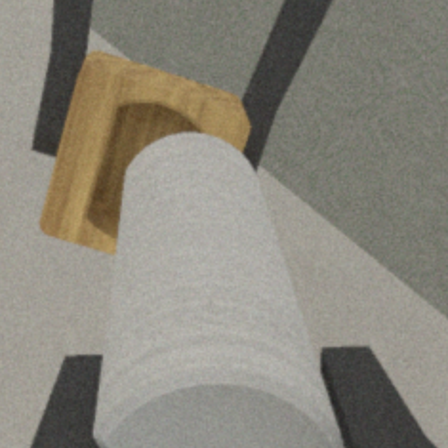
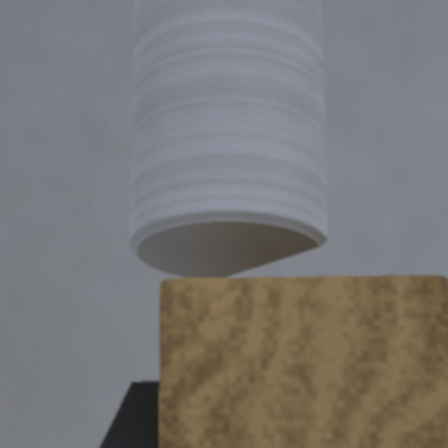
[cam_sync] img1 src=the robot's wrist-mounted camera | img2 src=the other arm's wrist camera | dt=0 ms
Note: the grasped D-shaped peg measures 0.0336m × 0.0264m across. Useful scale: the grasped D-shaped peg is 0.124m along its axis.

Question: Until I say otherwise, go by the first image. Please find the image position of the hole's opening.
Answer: (142, 177)

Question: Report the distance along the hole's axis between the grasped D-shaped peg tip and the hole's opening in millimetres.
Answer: 10.3 mm

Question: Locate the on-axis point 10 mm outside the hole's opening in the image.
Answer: (142, 188)

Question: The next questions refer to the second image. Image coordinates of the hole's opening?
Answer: (299, 312)

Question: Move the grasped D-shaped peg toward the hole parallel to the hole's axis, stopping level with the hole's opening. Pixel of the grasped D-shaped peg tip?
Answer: (229, 313)

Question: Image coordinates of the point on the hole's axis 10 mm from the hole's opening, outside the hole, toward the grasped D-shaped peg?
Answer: (298, 255)

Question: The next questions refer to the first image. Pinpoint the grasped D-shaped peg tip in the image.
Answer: (189, 203)

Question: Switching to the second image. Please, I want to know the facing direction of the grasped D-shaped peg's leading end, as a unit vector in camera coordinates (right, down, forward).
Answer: [0.01, 0.99, -0.16]

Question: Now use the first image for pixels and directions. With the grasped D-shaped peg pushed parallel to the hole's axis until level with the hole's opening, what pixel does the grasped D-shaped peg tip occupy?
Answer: (188, 191)

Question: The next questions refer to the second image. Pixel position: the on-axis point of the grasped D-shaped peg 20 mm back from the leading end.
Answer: (229, 143)

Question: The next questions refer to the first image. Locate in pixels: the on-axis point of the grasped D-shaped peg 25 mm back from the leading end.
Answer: (192, 237)

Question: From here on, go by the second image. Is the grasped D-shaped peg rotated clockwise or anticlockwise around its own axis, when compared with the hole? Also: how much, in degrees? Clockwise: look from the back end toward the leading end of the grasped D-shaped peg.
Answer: Anticlockwise, 45°

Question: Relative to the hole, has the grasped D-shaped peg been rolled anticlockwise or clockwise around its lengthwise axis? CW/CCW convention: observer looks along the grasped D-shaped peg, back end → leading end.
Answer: Anticlockwise

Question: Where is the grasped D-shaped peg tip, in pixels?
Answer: (229, 254)

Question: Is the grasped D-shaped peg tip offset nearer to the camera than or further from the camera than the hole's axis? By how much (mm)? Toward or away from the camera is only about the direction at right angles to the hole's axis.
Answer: Further, 0.1 mm

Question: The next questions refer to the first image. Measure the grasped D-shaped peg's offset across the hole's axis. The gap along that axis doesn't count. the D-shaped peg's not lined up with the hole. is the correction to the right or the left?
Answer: to the left

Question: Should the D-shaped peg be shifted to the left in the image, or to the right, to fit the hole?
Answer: It should be shifted to the left.
